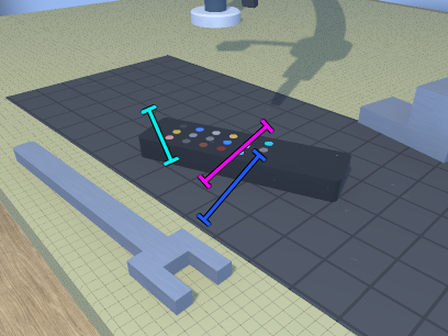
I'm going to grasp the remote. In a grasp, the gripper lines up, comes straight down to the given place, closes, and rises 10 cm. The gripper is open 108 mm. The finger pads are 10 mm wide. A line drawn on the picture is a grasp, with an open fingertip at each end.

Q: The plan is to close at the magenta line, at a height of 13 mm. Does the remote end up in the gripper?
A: Yes
